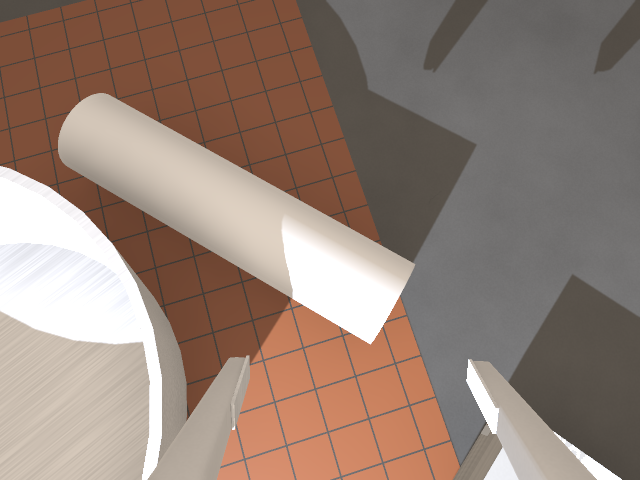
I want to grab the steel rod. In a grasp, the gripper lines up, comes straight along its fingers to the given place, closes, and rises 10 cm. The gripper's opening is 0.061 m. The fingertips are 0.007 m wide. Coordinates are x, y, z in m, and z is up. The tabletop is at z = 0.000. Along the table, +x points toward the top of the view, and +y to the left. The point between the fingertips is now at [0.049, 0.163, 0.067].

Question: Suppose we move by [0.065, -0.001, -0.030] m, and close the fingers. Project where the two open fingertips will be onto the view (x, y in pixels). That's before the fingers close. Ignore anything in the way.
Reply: [270, 189] and [435, 191]

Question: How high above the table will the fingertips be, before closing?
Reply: 0.037 m

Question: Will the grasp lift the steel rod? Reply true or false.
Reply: false

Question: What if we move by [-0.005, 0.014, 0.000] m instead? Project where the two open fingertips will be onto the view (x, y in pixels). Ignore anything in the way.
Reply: [198, 384] and [417, 388]

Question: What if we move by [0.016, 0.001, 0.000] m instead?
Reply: [249, 311] and [460, 314]

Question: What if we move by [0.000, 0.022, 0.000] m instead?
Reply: [170, 366] and [386, 370]

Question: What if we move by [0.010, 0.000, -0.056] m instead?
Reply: [271, 342] and [426, 345]
